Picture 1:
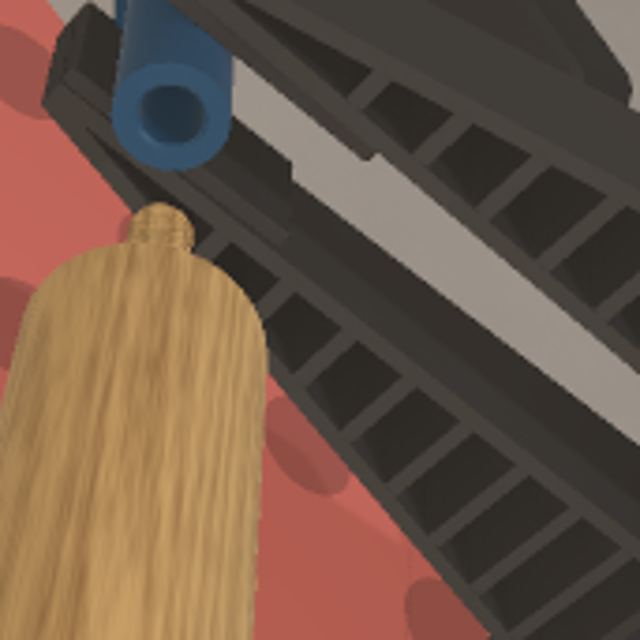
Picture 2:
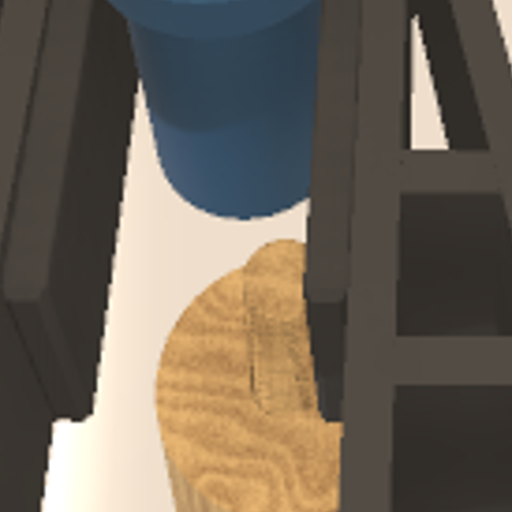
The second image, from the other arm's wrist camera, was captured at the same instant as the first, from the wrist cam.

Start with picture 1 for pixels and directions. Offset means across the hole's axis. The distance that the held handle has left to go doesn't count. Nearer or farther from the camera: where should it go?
nearer
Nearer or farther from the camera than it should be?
farther
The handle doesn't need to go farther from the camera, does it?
No, it doesn't.
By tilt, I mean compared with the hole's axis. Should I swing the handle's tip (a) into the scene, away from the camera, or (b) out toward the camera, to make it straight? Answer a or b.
b
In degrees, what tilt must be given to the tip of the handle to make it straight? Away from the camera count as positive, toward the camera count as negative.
-5°
